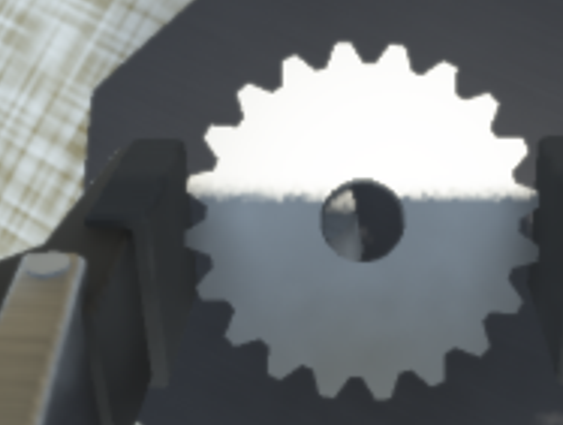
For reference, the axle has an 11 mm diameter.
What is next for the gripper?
Swing the grasped gear's top 6° up in the image, pivoting on its leading end. Shift the grasped gear 6.9 mm left and 3.4 mm up in the image. Then slide it straight on.
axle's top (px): (316, 205)
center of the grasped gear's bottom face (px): (362, 222)
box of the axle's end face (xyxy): [280, 169, 353, 242]
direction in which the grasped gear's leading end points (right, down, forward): [0.01, 0.13, 0.99]
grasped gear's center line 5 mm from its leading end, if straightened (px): (361, 217)
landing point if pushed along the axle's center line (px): (363, 228)
